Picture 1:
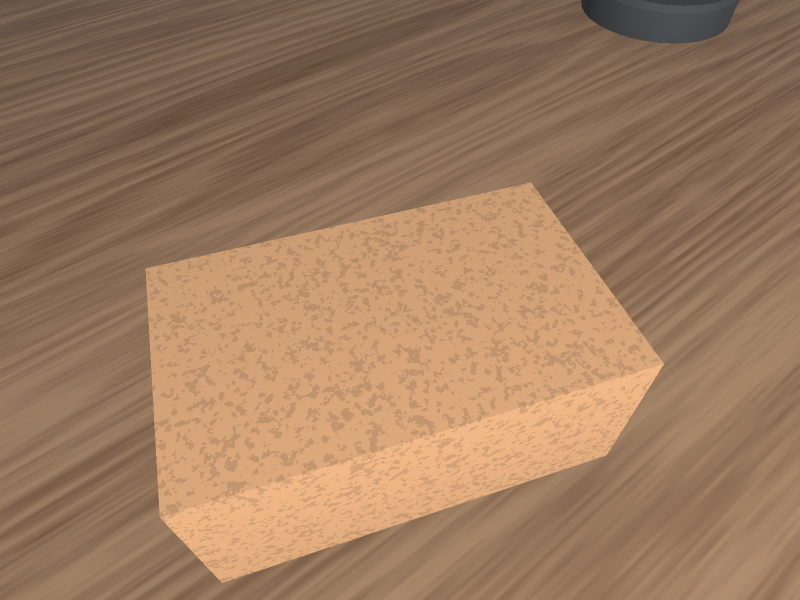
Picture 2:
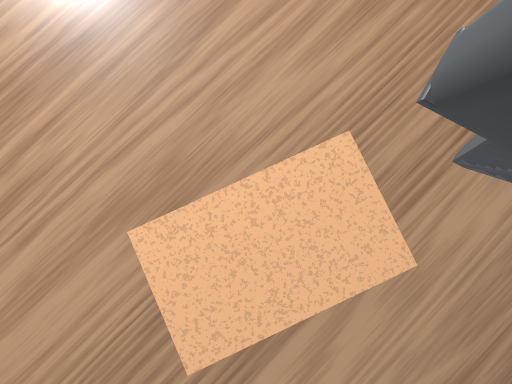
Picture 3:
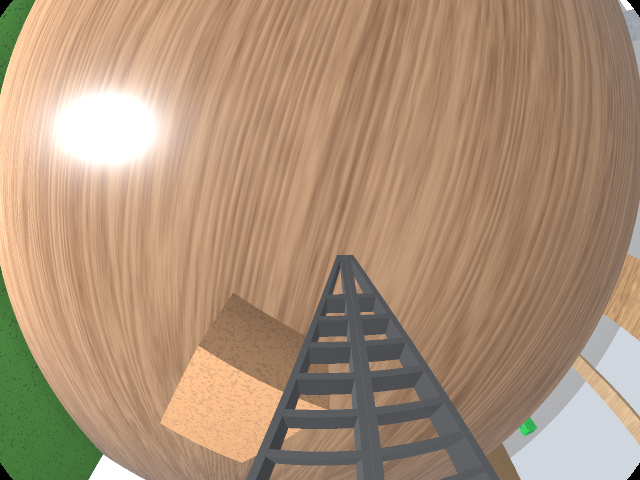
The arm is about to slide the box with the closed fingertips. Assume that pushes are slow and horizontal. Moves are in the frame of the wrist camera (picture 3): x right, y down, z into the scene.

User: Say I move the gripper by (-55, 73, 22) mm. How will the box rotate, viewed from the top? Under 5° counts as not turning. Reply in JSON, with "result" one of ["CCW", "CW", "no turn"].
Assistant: {"result": "no turn"}
